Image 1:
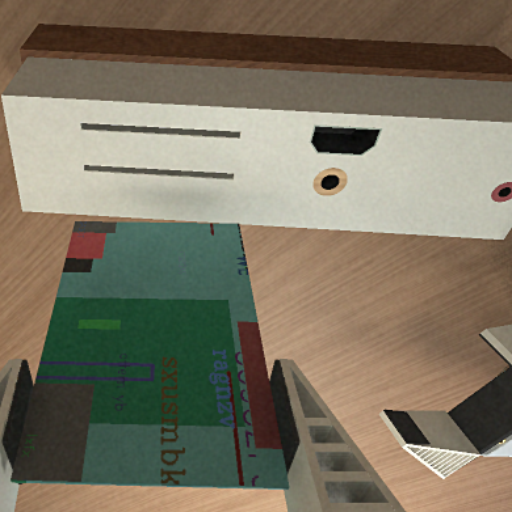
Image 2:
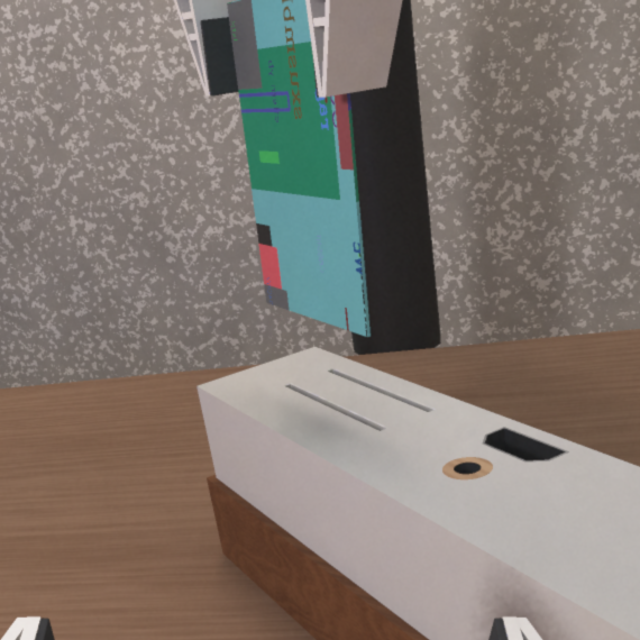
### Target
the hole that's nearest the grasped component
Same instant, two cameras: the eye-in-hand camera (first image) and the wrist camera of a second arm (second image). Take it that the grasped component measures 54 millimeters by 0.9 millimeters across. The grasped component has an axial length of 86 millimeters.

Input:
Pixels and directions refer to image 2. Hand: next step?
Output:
Tilt the grasped component's tail end 2° left, pivoting on its leading end. Move the grasped component 1.2 mm right and 1.7 mm farther from the camera. Then push it straight in.
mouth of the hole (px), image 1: (158, 172)
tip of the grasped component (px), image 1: (156, 223)
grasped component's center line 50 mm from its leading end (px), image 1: (153, 341)
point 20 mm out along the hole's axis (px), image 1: (155, 203)
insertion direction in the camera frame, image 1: [0.06, -0.66, 0.75]
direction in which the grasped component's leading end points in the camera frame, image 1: [0.03, -0.64, 0.76]
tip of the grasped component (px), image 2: (314, 318)
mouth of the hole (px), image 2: (331, 404)
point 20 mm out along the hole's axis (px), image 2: (321, 342)
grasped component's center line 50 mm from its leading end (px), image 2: (294, 139)
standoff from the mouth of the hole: 28.2 mm
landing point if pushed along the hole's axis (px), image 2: (327, 407)
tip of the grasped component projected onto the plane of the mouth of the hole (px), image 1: (160, 176)
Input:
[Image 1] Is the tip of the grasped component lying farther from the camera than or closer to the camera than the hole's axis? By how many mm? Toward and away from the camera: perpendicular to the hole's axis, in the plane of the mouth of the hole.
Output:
farther, 1.8 mm
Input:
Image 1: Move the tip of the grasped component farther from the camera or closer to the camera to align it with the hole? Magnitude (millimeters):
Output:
closer, 1.8 mm
